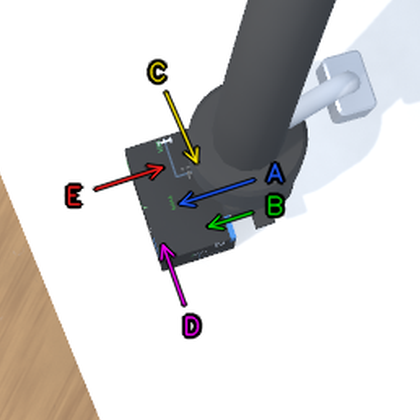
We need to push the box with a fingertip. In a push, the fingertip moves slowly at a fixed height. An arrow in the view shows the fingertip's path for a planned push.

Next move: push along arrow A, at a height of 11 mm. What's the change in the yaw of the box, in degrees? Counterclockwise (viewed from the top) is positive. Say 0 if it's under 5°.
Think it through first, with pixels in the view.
The push goes from [253, 180] to [180, 203].
In the view, it goes mostly left.
The center of mass is at [180, 199].
The push's line passes through the center of mass.
Pushing left, through the center of mass, slides it with almost no turn.
Answer: 0
